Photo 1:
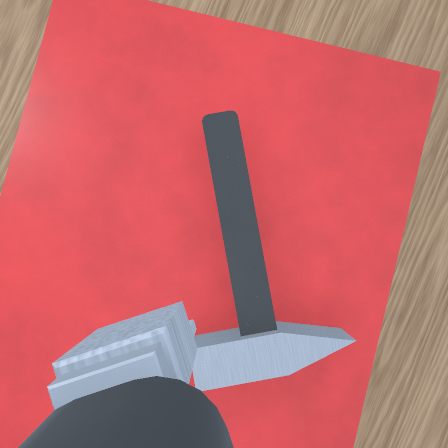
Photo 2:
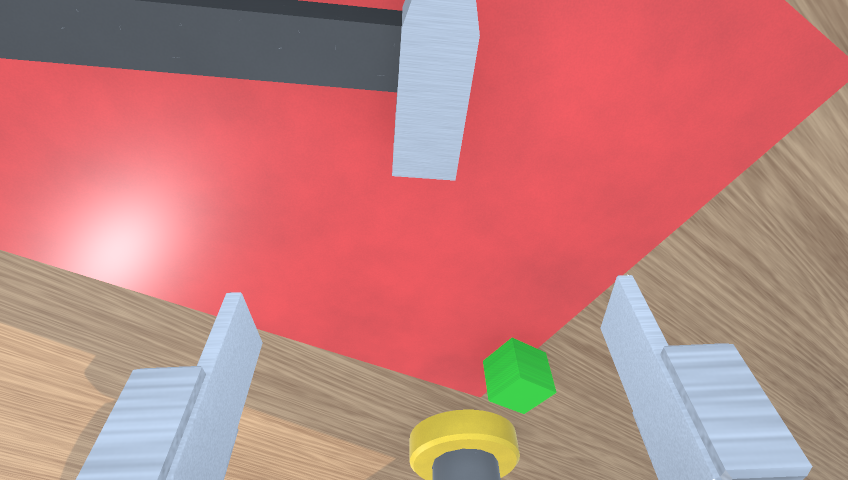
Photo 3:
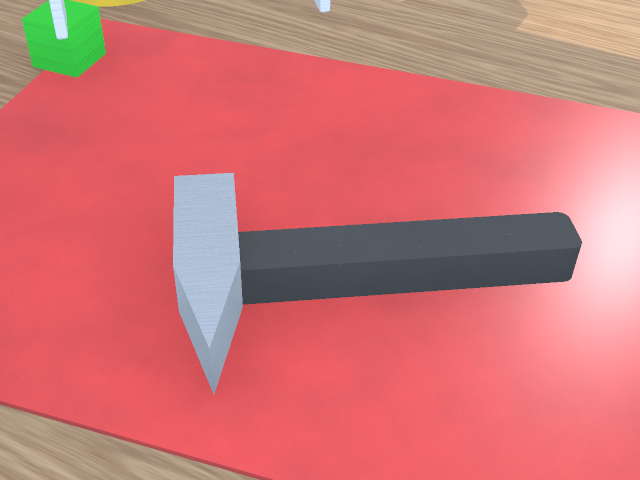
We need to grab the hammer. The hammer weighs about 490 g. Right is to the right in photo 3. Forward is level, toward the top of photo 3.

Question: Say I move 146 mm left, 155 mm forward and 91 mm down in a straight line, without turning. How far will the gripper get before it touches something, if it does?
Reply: About 208 mm
